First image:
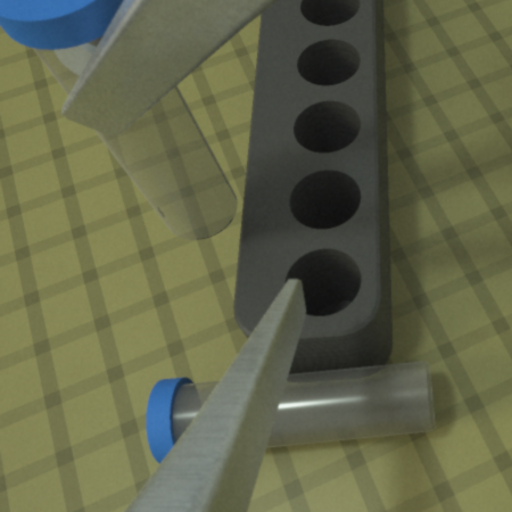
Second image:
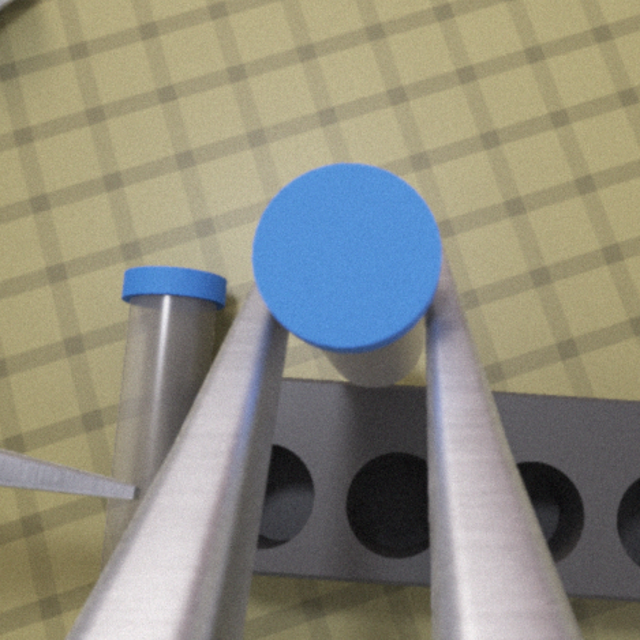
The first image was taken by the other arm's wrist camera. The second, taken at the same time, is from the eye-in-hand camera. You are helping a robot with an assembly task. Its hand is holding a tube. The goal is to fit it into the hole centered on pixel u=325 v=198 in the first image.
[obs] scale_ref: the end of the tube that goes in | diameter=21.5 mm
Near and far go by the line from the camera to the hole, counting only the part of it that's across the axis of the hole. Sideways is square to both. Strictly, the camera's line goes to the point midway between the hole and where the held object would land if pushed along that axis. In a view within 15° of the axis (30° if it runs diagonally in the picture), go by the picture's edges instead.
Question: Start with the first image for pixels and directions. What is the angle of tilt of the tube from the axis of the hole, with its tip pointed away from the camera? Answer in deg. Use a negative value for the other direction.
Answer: 1

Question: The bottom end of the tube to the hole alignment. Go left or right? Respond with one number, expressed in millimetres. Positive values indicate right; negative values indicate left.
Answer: 34.8
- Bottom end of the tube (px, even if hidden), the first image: (202, 210)
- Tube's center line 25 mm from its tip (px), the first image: (169, 158)
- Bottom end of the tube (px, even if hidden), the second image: (374, 338)
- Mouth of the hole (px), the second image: (397, 504)
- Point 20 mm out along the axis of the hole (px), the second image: (396, 506)
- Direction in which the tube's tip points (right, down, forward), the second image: [0.01, 0.24, 0.97]
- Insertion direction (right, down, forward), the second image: [0.00, 0.25, 0.97]
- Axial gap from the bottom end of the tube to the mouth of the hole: 8.5 mm
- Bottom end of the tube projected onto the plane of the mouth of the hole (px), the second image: (375, 344)
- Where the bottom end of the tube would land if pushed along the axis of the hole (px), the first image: (212, 225)
